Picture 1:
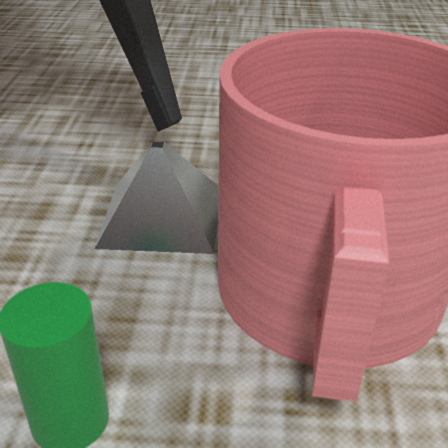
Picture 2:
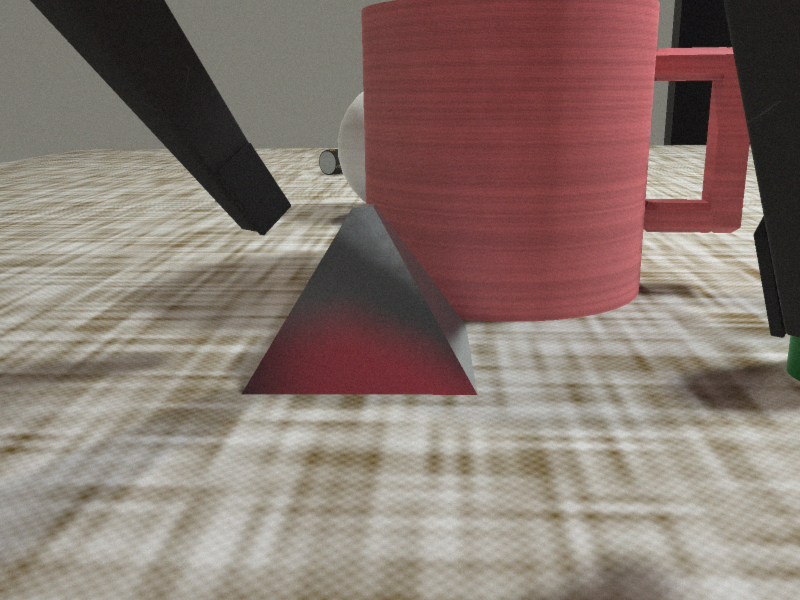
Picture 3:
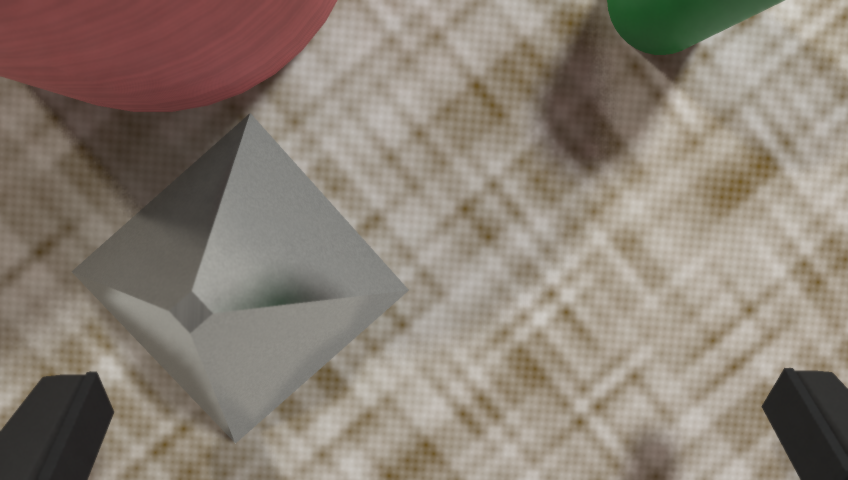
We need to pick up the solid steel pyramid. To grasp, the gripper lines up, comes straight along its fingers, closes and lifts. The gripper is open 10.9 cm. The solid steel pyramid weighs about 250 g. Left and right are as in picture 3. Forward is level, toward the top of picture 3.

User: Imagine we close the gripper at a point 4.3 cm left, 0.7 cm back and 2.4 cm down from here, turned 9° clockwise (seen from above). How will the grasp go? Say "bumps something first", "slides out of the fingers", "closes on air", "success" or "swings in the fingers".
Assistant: slides out of the fingers

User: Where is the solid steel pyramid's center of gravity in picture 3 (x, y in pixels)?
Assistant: (231, 287)
